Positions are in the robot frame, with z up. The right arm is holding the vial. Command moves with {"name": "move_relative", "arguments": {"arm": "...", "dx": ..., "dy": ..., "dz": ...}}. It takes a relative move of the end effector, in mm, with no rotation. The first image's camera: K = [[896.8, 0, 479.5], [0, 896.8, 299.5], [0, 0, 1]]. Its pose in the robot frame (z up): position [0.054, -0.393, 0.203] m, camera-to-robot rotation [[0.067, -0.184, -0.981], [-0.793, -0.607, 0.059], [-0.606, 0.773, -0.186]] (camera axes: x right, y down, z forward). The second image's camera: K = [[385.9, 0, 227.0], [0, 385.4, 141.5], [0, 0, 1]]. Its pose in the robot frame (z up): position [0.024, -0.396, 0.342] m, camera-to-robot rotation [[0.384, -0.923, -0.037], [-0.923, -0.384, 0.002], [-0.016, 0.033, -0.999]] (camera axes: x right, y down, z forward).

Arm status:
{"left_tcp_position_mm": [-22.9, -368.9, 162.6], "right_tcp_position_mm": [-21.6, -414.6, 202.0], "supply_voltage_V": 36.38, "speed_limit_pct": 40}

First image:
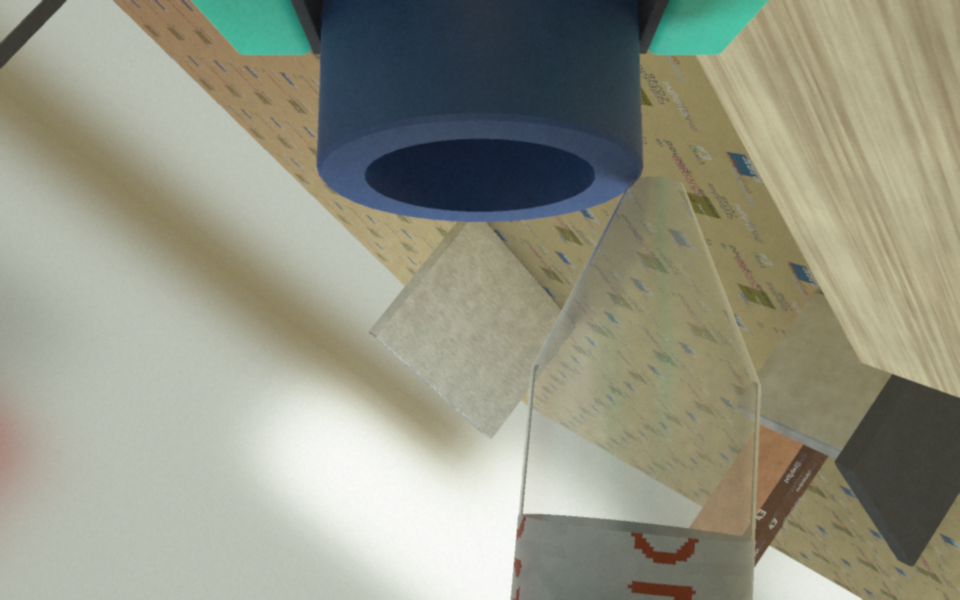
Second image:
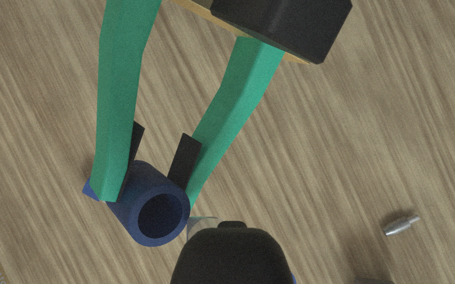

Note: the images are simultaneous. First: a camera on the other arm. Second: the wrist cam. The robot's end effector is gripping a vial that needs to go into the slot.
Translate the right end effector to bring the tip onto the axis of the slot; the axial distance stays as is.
{"name": "move_relative", "arguments": {"arm": "right", "dx": -0.7, "dy": 12.5, "dz": 9.6}}
